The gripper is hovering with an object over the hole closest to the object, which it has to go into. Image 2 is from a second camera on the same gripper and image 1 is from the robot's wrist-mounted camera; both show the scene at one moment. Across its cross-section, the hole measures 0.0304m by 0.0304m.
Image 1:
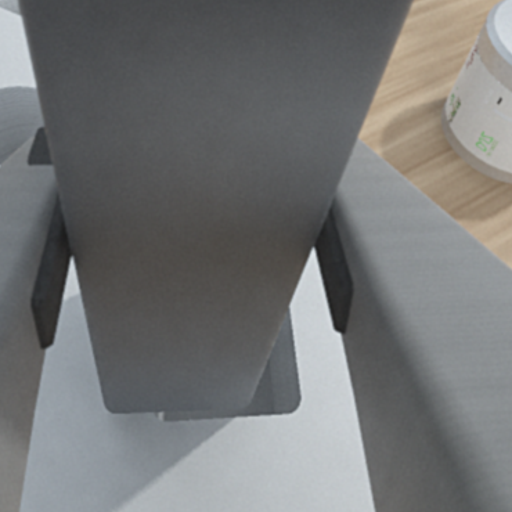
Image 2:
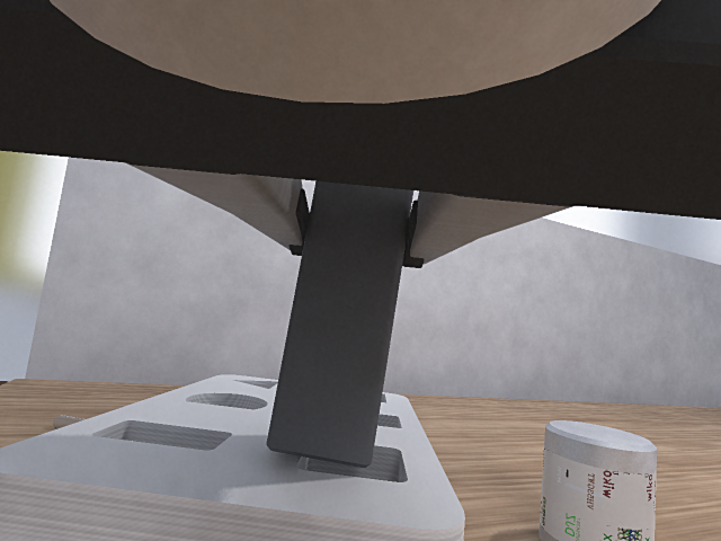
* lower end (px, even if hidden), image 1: (179, 332)
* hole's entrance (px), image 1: (224, 335)
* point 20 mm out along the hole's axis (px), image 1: (227, 300)
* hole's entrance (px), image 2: (353, 457)
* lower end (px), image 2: (322, 446)
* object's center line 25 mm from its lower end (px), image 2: (337, 363)
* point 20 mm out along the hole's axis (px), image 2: (360, 389)
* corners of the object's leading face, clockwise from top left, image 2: (287, 427), (367, 442), (366, 468), (268, 450)
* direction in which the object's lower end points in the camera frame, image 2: [-0.17, 0.98, -0.13]
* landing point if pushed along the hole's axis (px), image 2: (321, 453)
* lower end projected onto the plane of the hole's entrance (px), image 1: (179, 336)

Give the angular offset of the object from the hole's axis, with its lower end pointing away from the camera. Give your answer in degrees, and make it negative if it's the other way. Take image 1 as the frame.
-1

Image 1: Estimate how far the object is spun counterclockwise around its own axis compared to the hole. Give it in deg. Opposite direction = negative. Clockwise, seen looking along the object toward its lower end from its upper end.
0

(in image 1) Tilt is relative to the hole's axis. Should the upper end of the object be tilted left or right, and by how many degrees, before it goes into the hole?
Left, 3 degrees

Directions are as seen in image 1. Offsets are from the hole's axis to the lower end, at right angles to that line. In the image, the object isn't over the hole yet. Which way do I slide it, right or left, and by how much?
Right, 9.7 mm
